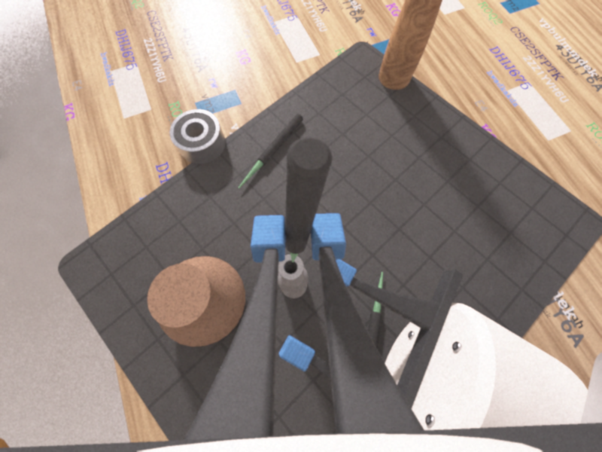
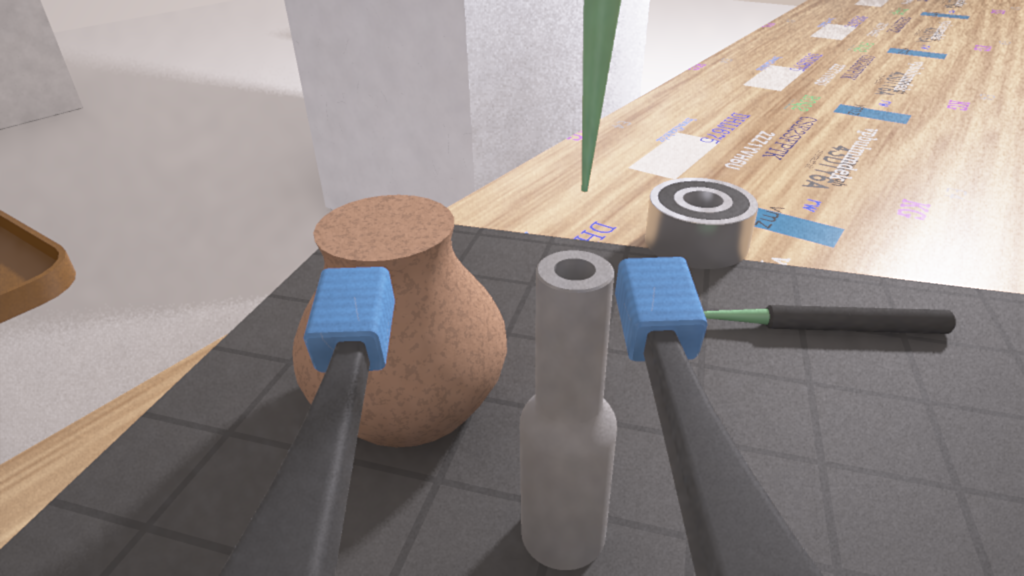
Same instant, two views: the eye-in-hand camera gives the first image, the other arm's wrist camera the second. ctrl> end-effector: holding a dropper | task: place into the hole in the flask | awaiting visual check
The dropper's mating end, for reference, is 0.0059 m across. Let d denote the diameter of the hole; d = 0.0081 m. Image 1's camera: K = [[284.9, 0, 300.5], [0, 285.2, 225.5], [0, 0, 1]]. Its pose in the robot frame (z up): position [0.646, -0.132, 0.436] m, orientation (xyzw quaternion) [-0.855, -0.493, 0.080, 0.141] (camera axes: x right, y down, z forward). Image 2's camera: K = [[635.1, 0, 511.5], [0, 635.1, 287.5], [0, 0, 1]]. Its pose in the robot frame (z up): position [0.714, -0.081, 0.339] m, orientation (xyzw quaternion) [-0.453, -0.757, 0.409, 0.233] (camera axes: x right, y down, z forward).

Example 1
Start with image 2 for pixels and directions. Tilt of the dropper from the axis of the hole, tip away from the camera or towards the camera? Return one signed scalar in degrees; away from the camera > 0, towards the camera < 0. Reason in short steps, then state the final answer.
If it were straight, the dropper would be seen about 65° from end-on
It's seen about 63° from end-on
Its rear end leans 65 - 63 = 2° towards the camera, so its tip points away from the camera
=> +2

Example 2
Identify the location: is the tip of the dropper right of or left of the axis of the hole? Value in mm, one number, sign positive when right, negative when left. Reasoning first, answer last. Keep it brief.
Tip at (584, 190), hole at (574, 269)
Gap along the axis ≈ 17.1 mm
Pushed straight in, it lands at (580, 273)
Its miss has a component of 5.8 px right
Scale that way ≈ 5.25 px/mm
Offset = 5.8 / 5.25 = 1.1 mm
=> +1.1

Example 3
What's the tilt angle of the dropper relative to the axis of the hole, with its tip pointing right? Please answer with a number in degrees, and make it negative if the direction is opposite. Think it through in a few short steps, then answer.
Tip at (584, 190)
20 mm back along its center line: (595, 76)
If it were straight, that would be at (590, 74)
The difference has a component of 5.0 px right
At about 6.4 px/mm, that's 5.0 / 6.4 = 0.8 mm
Its rear end leans asin(0.8 / 20) = 2° that way, so its tip points left
=> -2

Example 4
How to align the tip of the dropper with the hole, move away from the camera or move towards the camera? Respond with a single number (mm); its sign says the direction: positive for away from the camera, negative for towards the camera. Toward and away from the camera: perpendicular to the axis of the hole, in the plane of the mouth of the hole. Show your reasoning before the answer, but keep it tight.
Tip at (584, 190), hole at (574, 269)
Gap along the axis ≈ 17.1 mm
Pushed straight in, it lands at (580, 273)
Its miss has a component of 3.6 px towards the camera
Scale that way ≈ 2.79 px/mm
Offset = 3.6 / 2.79 = 1.3 mm
=> +1.3
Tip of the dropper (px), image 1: (292, 260)
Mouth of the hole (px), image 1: (290, 267)
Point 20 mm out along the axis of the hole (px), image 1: (289, 259)
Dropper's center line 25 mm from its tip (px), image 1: (294, 248)
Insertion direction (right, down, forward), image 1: [0.00, 0.32, 0.95]
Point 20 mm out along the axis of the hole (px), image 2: (579, 172)
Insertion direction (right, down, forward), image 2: [0.02, 0.83, 0.56]
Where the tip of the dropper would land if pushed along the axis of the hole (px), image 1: (293, 266)

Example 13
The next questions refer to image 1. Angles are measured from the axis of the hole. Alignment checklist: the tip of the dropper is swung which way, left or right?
left

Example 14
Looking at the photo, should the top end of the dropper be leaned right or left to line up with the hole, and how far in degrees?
Left, 3°
